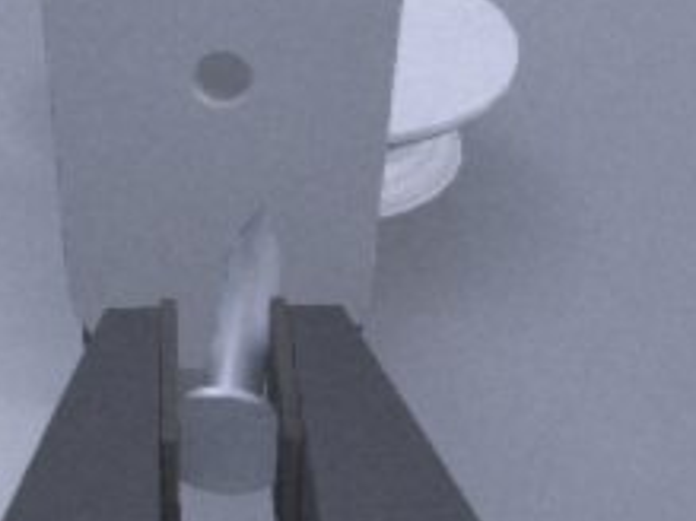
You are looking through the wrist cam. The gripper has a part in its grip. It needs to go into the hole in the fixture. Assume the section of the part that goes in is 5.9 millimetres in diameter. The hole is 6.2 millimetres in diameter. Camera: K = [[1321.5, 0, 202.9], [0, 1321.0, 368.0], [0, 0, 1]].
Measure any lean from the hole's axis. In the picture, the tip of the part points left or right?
right
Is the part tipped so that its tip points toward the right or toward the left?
Its tip points toward the right.
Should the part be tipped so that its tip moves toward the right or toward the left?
Its tip should move toward the left.
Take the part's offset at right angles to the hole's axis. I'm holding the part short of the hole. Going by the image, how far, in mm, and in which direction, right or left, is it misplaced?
5.2 mm, right
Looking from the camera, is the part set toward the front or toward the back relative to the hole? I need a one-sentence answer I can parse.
It is set toward the back.
